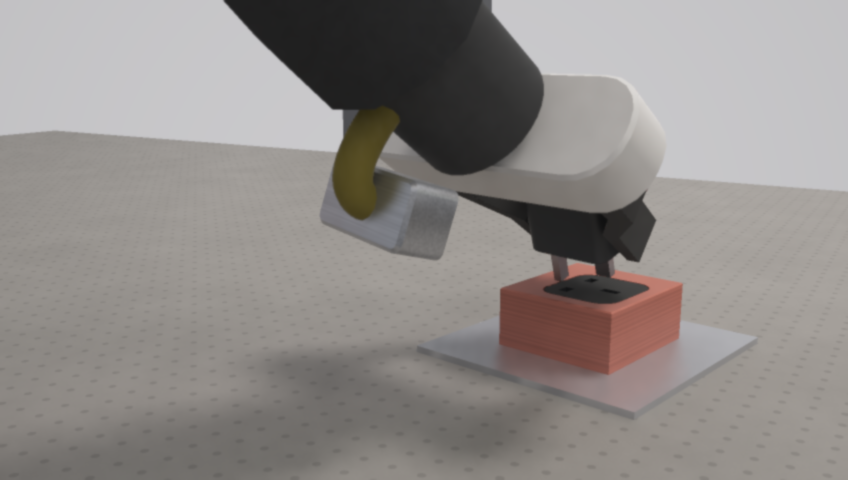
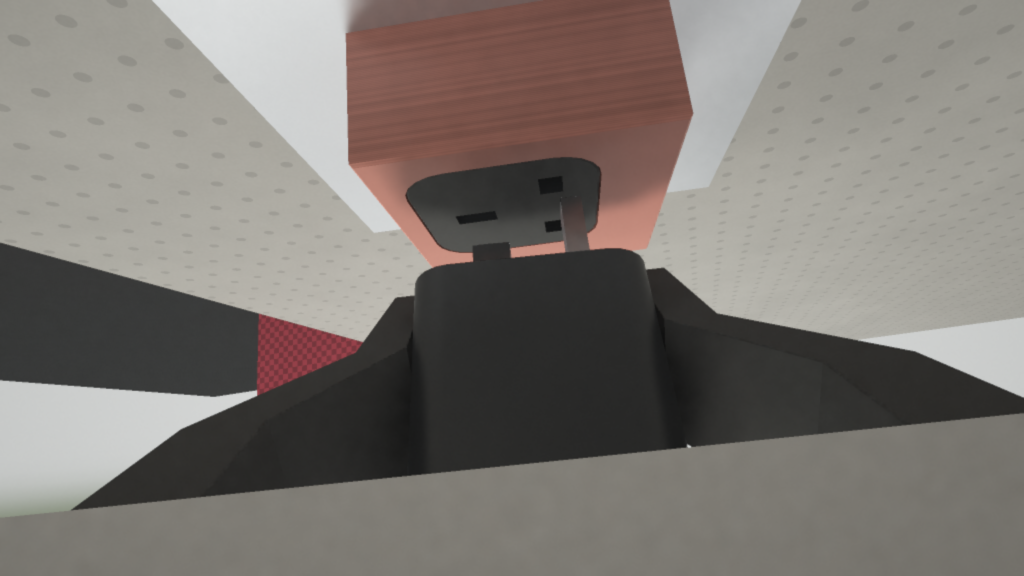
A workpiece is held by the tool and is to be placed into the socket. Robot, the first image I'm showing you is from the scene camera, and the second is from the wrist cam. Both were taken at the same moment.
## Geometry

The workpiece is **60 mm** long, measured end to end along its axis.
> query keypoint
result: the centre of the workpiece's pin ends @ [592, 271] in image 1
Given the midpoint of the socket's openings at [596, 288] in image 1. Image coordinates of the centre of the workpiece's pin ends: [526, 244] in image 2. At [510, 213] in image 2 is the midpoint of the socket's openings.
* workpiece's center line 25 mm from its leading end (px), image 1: [585, 224]
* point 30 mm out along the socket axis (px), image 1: [599, 226]
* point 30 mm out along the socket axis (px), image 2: [524, 347]
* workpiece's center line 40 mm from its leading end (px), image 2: [543, 421]
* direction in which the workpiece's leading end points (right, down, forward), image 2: [-0.06, -0.83, 0.55]
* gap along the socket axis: 0.0076 m
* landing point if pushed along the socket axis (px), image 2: [522, 211]
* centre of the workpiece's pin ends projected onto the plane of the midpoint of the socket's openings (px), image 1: [591, 287]
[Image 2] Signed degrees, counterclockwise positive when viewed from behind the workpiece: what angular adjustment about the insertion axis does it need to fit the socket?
+3
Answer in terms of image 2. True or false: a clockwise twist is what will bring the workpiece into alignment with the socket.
False
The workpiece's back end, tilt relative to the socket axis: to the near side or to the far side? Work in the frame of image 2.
near side
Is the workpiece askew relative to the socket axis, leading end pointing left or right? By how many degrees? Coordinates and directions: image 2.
right, 1 degree
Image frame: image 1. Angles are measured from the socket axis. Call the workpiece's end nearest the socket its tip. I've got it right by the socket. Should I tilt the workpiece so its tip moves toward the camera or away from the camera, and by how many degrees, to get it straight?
Tip toward the camera, 15°
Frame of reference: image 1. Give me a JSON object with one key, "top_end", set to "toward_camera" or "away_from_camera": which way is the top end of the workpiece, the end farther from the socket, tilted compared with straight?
{"top_end": "toward_camera"}
